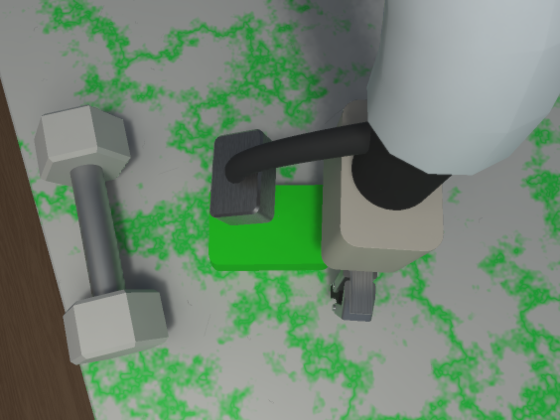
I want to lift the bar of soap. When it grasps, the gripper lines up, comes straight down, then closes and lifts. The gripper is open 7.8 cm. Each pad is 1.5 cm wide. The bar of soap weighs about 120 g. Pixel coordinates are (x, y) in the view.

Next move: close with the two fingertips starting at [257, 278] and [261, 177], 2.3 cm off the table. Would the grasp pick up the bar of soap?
Yes.
